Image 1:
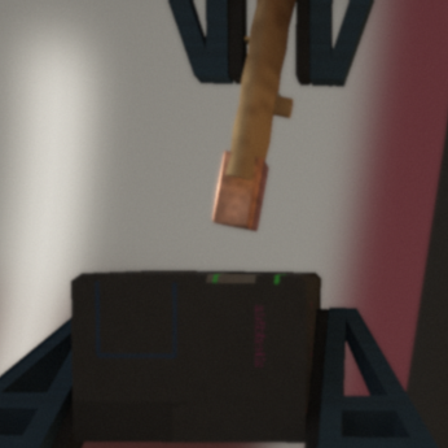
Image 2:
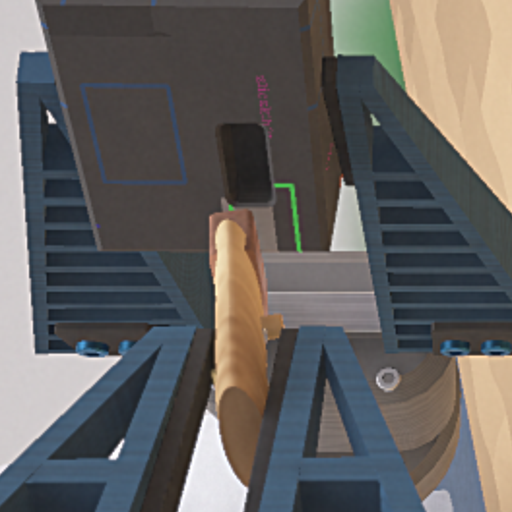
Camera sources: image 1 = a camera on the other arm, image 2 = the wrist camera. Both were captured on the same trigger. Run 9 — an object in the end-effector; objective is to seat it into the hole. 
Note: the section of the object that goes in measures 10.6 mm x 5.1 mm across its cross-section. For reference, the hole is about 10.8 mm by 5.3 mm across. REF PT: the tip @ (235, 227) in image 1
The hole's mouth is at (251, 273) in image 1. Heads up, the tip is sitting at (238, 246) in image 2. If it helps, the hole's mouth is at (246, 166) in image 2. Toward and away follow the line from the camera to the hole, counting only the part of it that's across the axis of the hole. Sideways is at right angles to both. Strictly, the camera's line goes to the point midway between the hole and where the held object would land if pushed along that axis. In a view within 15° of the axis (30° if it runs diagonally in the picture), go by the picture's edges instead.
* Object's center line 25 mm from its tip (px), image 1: (269, 38)
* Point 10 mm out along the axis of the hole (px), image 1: (251, 203)
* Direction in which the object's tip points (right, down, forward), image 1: [-0.19, 0.98, 0.06]
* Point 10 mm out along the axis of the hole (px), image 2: (232, 210)
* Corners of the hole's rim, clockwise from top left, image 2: (217, 125), (263, 125), (273, 204), (230, 204)
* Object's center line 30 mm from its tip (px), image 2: (244, 413)
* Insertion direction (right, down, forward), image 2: [-0.04, -0.61, 0.79]
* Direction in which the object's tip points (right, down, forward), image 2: [-0.22, -0.61, 0.77]
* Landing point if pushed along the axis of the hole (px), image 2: (246, 218)
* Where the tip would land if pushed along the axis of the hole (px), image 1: (235, 274)

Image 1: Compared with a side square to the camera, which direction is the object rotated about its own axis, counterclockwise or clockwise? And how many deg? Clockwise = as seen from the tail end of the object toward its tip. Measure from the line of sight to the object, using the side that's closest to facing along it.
Clockwise, 7°

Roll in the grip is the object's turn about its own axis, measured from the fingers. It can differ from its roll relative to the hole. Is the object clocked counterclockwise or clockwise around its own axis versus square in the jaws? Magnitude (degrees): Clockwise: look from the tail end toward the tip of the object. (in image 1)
Counterclockwise, 3°

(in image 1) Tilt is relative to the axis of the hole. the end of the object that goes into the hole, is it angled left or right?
left

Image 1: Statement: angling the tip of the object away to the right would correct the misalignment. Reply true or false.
true

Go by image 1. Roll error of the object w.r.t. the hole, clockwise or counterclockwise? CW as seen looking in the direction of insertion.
Counterclockwise

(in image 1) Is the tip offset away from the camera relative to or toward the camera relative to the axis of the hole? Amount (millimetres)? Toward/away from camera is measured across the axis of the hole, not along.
Toward, 7.2 mm

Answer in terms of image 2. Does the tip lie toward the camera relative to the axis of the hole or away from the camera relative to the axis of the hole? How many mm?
Away, 7.3 mm

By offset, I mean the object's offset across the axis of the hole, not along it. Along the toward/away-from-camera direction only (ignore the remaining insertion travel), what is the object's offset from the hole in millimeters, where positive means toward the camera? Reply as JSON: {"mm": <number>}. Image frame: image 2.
{"mm": -7.3}
